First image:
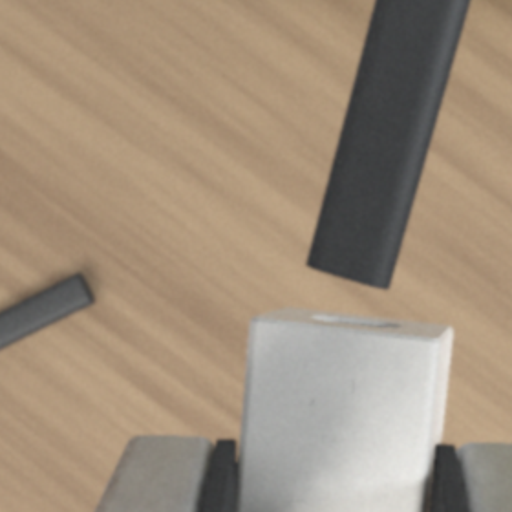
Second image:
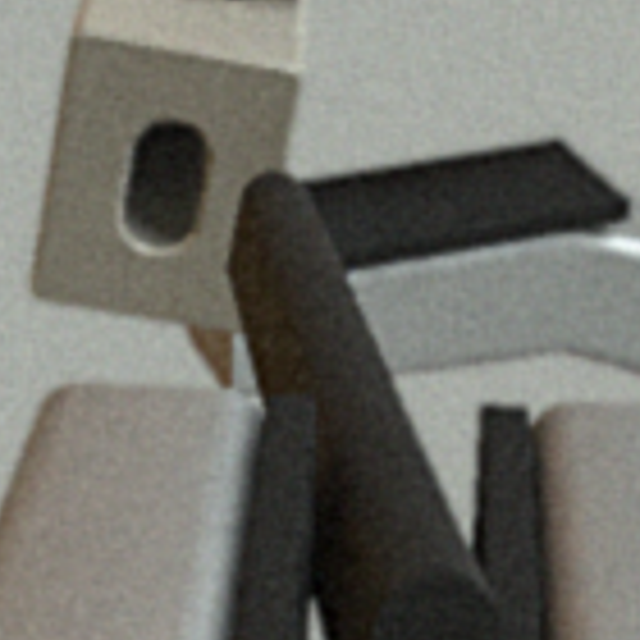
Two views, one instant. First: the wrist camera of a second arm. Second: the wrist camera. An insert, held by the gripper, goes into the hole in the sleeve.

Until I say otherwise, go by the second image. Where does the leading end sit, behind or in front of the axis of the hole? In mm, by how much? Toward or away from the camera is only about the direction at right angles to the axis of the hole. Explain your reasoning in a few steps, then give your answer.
The second image: leading end at (268, 236), hole at (164, 187)
The first image: leading end at (347, 276), hole at (356, 321)
Let g be the gap along the axis, d the offset away from the second image's camera, and s the offset to the right in the second image
s ≈ 7.3 mm
In the second image it looks 2.4 mm out along the axis: 0.36 g + 0.93 d - 0.05 s = 2.4
In the first image it looks 4.5 mm out along the axis: 0.99 g + 0.01 d - 0.1 s = 4.5
Solving: g = 5.3 mm, d = 0.9 mm
So: 0.9 mm behind
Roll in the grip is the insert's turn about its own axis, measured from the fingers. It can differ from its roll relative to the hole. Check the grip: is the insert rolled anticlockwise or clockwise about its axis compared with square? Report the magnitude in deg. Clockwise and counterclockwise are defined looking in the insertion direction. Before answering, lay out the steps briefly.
Across its leading end, its midline runs from (233, 230) to (303, 242)
Square in the fingers, that would run from (232, 235) to (303, 236)
So it's rolled about 9° clockwise
So: 9° clockwise
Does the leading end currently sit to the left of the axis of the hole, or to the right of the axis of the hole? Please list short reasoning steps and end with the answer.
Leading end at (268, 236), hole at (164, 187)
Gap along the axis ≈ 5.3 mm
Pushed straight in, it lands at (269, 207)
Its miss has a component of 105.4 px to the right
Scale that way ≈ 14.54 px/mm
Offset = 105.4 / 14.54 = 7.2 mm
So: right
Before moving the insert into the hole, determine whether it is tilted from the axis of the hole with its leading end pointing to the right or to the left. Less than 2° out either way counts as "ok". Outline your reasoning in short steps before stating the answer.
Leading end at (268, 236)
50 mm back along its center line: (347, 462)
If it were straight, that would be at (260, 625)
The difference has a component of 72.9 px to the right
At about 20.72 px/mm, that's 72.9 / 20.72 = 3.5 mm
Its rear end leans asin(3.5 / 50) = 4° that way, so its leading end points to the left
So: left
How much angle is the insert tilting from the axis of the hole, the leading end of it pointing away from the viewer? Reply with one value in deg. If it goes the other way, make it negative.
10
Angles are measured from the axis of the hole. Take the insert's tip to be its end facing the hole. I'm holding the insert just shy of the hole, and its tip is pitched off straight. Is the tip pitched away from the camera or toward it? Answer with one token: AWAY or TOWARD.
AWAY
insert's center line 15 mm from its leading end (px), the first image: (386, 133)
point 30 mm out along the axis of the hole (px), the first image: (383, 44)
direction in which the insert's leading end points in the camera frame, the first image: [-0.26, 0.94, 0.20]
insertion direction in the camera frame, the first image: [-0.10, 0.99, 0.12]
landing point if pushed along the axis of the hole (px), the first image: (342, 327)
